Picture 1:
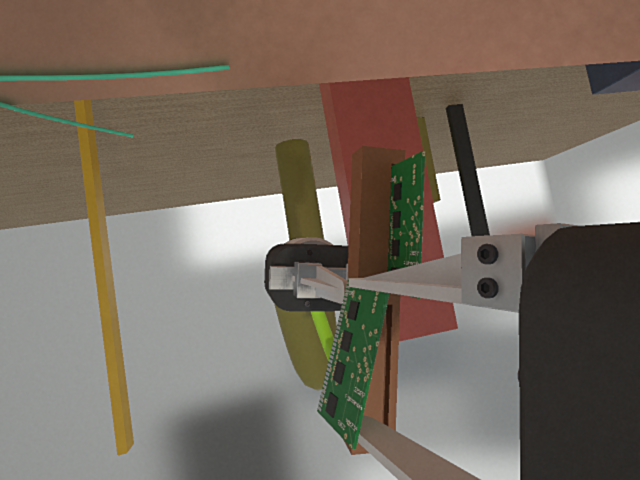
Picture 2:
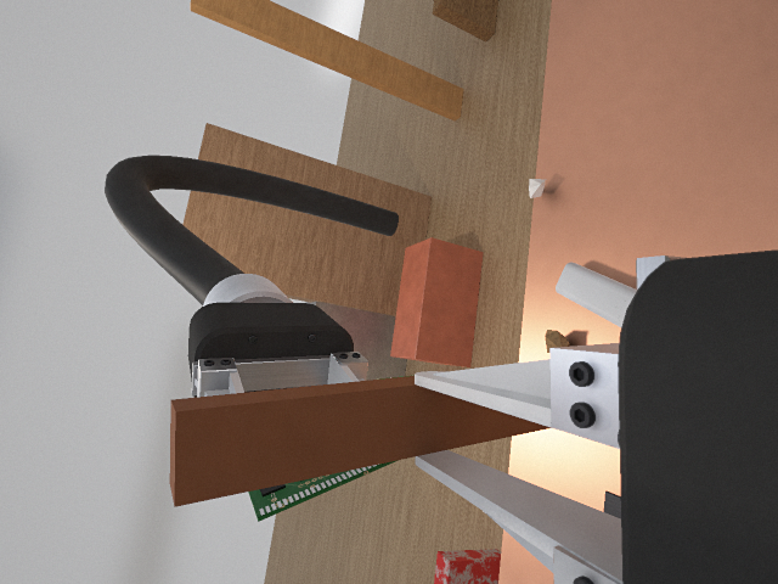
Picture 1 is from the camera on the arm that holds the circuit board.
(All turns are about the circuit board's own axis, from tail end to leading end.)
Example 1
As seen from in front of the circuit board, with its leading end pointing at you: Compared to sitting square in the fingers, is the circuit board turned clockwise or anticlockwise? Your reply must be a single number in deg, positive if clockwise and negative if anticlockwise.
-14
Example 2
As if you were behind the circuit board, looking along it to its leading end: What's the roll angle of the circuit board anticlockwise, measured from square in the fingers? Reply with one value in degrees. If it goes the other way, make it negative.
-14
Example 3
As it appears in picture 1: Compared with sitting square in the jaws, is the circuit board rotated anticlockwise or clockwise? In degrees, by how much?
14 deg clockwise
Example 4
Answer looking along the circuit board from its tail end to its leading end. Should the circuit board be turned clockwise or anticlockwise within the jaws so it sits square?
anticlockwise
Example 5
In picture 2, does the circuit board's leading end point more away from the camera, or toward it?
toward
